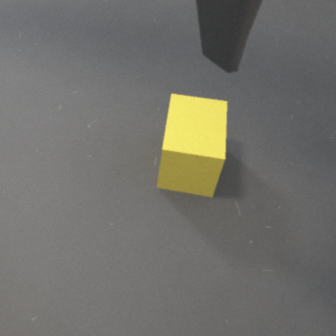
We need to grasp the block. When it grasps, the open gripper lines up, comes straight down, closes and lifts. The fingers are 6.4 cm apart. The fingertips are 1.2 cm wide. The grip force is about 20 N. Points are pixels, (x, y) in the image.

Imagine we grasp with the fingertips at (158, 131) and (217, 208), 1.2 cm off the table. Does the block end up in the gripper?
No.
